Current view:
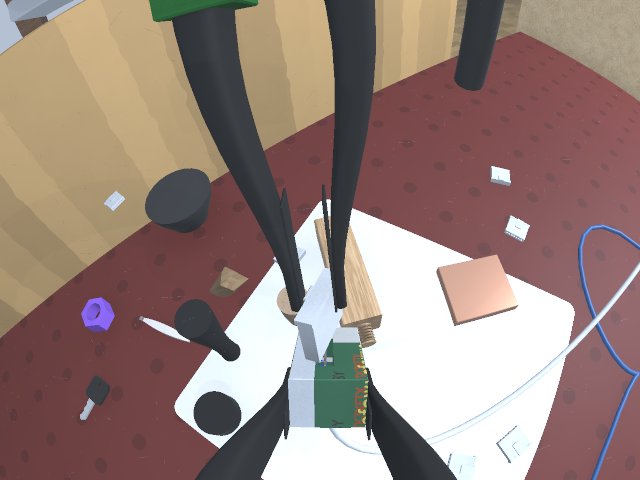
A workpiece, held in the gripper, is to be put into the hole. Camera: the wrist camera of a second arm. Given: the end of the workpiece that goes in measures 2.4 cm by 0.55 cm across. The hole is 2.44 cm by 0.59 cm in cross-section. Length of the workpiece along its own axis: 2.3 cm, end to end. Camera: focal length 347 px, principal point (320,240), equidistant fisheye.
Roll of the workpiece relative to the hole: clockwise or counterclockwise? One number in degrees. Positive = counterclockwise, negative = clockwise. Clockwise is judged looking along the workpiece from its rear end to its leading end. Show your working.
Across its leading end, its midline runs from (318,334) to (332,337)
Matched to the hole, that would run from (317,336) to (332,335)
So it's rolled about 22° clockwise
=> -22

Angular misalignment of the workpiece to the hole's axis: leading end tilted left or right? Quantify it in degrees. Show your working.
Leading end at (325,336)
20 mm back along its center line: (319,299)
If it were straight, that would be at (325,284)
The difference has a component of 5.8 px left
At about 2.91 px/mm, that's 5.8 / 2.91 = 2.0 mm
Its rear end leans asin(2.0 / 20) = 6° that way, so its leading end points right
=> Right, 6°

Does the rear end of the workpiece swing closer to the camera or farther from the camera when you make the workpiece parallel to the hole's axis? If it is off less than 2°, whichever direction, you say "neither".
Farther

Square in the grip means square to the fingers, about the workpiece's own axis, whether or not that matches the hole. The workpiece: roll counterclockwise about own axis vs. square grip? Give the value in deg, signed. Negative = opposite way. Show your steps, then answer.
Across its leading end, its midline runs from (318,334) to (332,337)
Square in the fingers, that would run from (317,336) to (332,335)
So it's rolled about 22° clockwise
=> -22
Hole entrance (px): (325,350)
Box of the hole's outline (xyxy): [316, 338, 333, 365]
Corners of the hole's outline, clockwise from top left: (318,338), (332,338), (333,365), (316,365)
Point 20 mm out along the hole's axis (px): (325,300)
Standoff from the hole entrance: 6.1 mm
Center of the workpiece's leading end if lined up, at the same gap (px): (325,336)
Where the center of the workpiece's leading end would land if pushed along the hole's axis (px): (325,350)
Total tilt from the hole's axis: 30°
